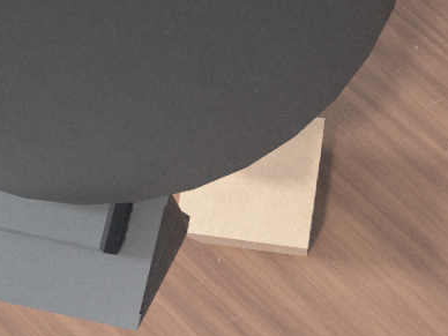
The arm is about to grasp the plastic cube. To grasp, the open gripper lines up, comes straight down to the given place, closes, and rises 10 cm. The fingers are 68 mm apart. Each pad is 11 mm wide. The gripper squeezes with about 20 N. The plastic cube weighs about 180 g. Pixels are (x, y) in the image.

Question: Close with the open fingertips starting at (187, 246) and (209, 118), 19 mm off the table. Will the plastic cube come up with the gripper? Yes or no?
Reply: Yes
